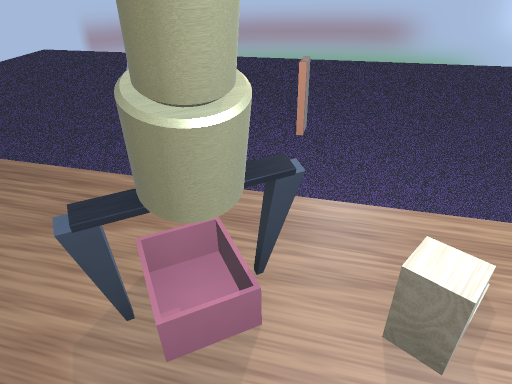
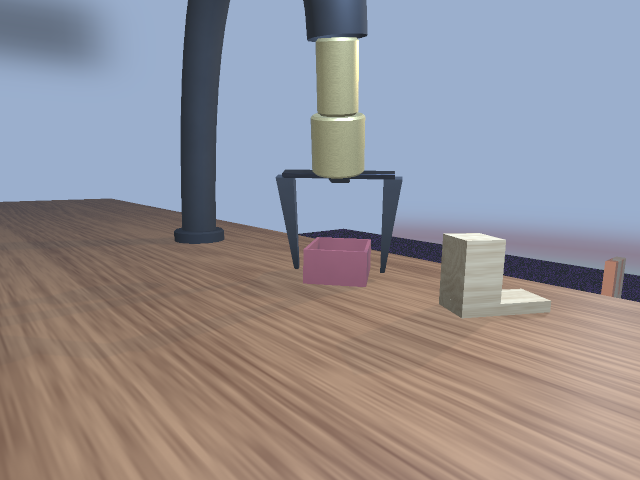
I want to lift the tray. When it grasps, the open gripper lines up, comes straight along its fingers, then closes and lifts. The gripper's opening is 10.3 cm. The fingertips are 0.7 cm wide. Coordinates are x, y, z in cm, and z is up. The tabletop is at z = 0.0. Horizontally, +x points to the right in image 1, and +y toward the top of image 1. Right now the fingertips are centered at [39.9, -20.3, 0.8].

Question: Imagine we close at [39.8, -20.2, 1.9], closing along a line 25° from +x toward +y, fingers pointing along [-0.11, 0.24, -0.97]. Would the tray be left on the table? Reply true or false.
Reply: false
